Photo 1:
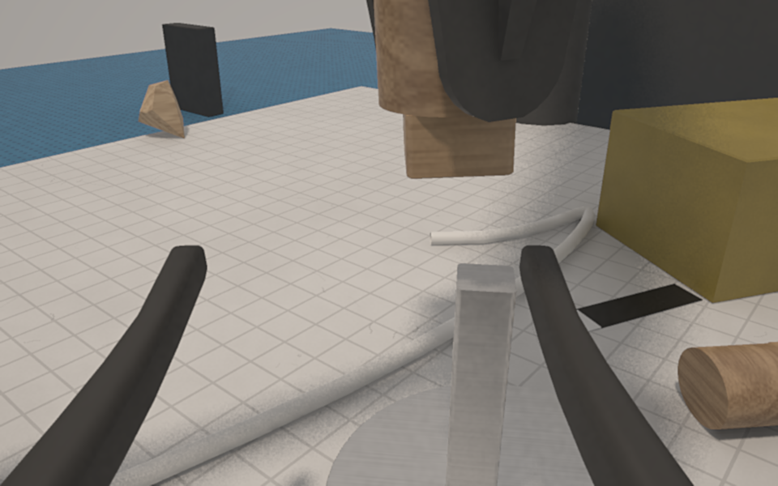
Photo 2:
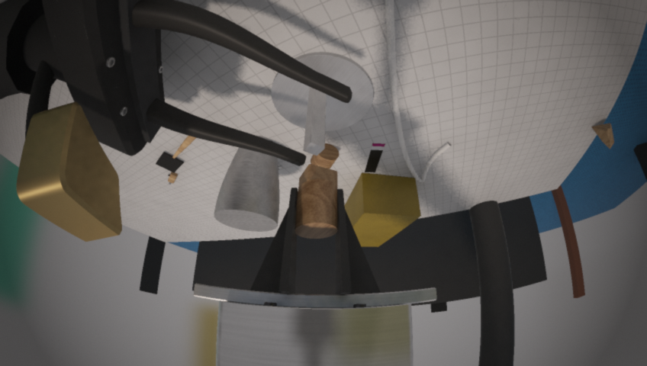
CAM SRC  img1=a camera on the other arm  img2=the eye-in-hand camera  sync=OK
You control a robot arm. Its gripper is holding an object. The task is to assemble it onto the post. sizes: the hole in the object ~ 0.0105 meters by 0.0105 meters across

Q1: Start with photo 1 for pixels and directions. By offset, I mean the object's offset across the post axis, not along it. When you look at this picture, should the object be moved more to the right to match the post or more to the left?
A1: right
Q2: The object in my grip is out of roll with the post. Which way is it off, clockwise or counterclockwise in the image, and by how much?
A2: Counterclockwise, by 7°.
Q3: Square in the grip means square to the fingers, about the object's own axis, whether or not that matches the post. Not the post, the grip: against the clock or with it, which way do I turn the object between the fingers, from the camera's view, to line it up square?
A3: against
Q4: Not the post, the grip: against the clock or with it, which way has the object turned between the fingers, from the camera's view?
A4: with
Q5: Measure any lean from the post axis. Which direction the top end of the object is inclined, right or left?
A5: It is inclined to the left.
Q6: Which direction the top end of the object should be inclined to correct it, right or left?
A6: It should be inclined to the right.
